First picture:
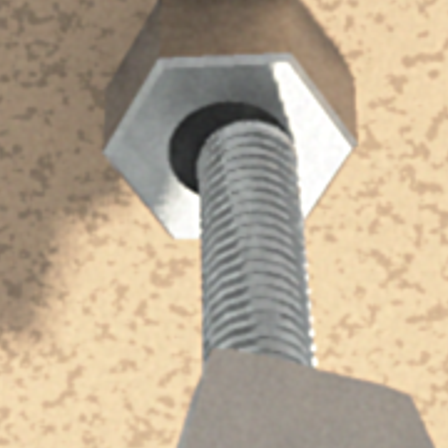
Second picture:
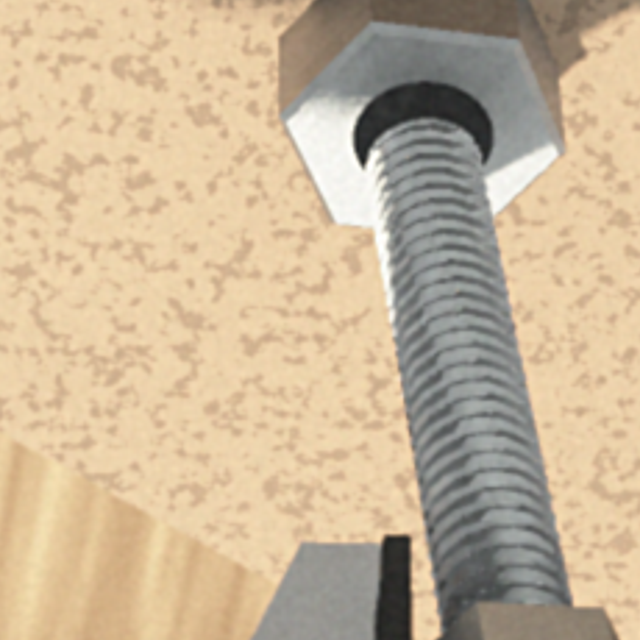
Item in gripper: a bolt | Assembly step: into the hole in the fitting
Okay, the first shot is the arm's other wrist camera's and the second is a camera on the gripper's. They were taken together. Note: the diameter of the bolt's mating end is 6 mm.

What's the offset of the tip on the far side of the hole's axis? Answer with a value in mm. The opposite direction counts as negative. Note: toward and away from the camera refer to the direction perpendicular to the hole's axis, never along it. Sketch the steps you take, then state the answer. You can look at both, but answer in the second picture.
The second picture: tip at (422, 162), hole at (423, 139)
The first picture: tip at (248, 162), hole at (229, 153)
Let g be the gap along the axis, d the offset away from the second picture's camera, and s the offset to the right in the second picture
s ≈ -0.1 mm
In the second picture it looks 1.2 mm out along the axis: 0.61 g + 0.79 d = 1.2
In the first picture it looks 1.1 mm across the axis (right is positive): 0.96 d + 0.26 s = 1.1
Solving: g = 0.4 mm, d = 1.2 mm
Answer: +1.2
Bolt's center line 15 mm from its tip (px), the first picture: (256, 308)
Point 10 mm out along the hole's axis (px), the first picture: (229, 259)
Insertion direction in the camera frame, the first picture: [0.04, -0.66, 0.75]
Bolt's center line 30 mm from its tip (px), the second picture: (501, 585)
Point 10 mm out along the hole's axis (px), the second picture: (428, 267)
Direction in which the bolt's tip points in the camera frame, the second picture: [-0.10, -0.70, 0.71]
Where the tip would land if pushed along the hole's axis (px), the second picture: (422, 157)
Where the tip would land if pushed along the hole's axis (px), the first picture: (248, 158)
